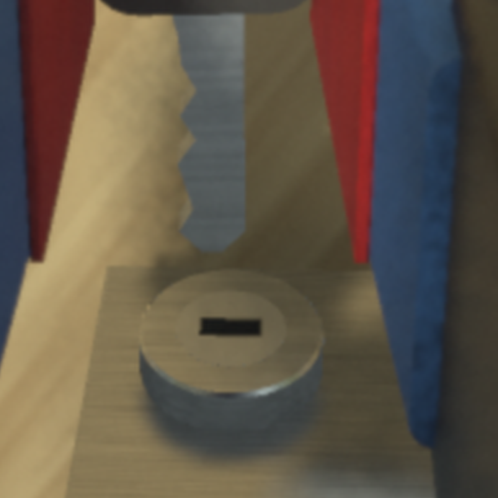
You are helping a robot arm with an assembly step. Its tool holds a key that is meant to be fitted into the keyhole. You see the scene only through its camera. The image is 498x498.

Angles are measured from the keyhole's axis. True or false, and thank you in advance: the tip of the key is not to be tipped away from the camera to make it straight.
True
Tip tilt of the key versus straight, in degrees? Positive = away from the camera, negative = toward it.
+8°
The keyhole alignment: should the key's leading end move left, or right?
right
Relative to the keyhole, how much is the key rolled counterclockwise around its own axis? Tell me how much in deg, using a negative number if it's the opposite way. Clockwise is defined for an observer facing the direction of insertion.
3
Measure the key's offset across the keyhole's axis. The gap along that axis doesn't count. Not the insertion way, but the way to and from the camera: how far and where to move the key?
9 mm farther from the camera
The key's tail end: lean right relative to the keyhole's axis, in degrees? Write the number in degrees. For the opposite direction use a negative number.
-1
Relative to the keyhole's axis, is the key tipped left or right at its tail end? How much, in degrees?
1° left
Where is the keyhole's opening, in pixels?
[230, 327]
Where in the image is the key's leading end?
[212, 242]
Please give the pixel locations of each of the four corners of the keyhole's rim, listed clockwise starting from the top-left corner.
[200, 317], [262, 319], [262, 337], [198, 336]
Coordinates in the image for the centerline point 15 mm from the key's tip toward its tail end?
[208, 132]
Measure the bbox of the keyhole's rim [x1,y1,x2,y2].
[198, 317, 262, 337]
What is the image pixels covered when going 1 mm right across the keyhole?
8.5
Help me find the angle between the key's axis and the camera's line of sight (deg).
44
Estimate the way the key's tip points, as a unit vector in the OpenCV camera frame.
[0.02, 0.84, 0.53]
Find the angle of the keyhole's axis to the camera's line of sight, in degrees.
49
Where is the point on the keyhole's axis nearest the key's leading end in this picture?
[230, 188]
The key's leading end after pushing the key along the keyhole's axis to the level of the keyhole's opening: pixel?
[213, 386]
